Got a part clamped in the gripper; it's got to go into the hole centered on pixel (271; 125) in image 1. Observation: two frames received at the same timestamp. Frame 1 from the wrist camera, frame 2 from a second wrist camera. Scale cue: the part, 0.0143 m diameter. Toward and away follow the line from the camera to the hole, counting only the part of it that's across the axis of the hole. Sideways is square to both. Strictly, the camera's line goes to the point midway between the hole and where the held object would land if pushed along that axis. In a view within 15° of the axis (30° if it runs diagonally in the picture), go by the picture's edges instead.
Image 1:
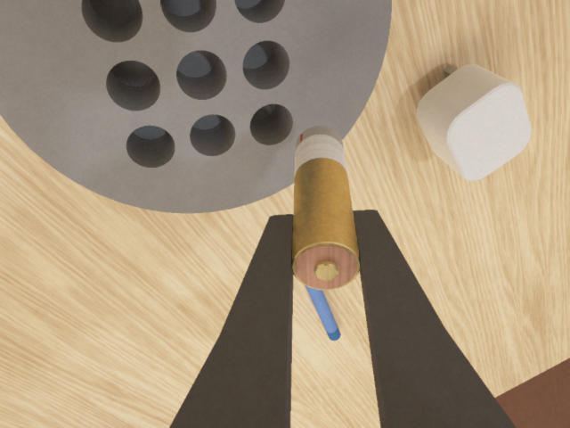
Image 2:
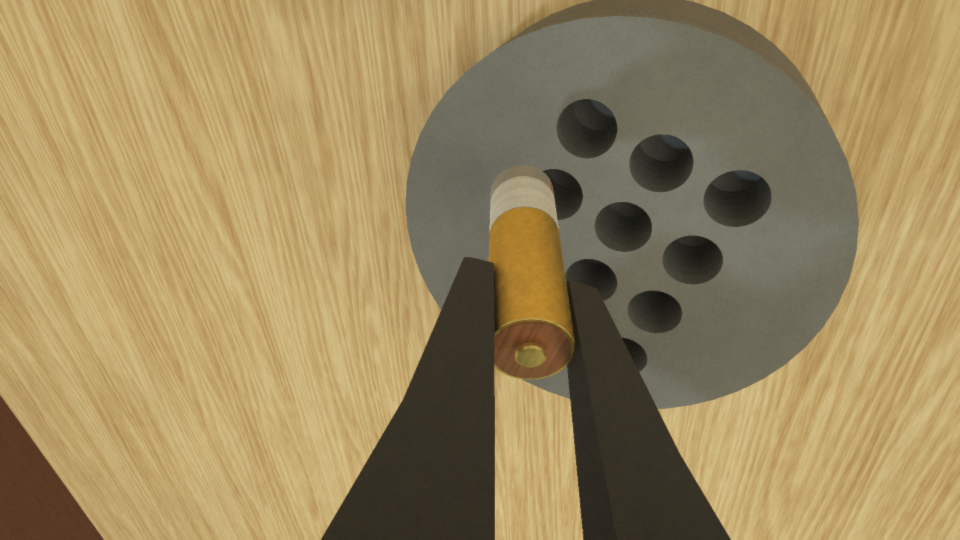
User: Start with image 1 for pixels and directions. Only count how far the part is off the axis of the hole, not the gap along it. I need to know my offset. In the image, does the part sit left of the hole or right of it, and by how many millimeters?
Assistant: Right of it, 6.0 mm
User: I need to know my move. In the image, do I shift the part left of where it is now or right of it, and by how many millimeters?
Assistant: Left of it, 6.0 mm
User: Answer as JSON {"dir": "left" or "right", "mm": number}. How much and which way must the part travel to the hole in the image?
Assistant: {"dir": "left", "mm": 6.0}
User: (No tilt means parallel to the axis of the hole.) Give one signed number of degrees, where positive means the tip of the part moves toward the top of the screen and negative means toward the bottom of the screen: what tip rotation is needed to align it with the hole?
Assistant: -2.1
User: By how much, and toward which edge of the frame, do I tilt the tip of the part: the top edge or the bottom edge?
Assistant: 2.1° toward the bottom edge
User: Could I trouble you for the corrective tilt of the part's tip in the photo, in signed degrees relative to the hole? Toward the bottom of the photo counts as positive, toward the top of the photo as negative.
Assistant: +2.1°
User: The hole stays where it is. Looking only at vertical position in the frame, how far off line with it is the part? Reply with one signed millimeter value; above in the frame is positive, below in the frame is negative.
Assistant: +7.4 mm
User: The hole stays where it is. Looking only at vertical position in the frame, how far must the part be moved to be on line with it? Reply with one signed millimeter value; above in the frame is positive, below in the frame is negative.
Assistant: -7.4 mm
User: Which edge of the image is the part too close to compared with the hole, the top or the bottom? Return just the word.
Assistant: top
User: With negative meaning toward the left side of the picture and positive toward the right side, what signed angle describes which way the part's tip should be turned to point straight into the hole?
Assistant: -17.9°
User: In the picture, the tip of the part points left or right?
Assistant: right
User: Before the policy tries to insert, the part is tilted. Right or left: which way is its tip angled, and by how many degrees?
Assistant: Right, 17.9 degrees
